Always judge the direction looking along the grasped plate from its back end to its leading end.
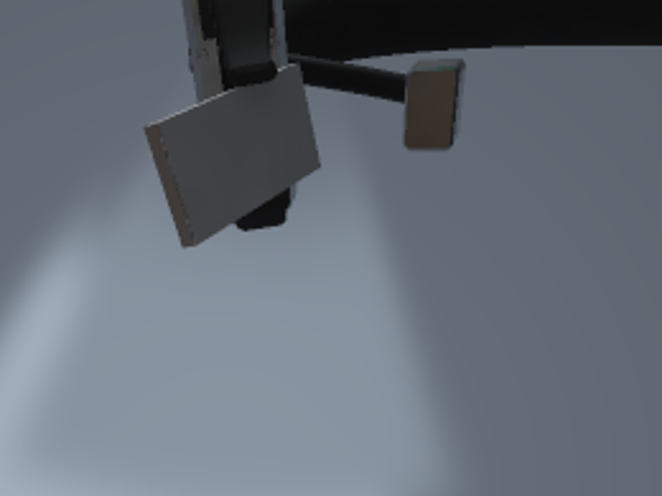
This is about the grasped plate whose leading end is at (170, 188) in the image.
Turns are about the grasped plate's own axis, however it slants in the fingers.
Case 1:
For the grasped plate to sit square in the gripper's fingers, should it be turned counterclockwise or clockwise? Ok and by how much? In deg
counterclockwise, 10°

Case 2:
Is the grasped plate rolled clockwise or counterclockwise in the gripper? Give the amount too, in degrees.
clockwise, 10°
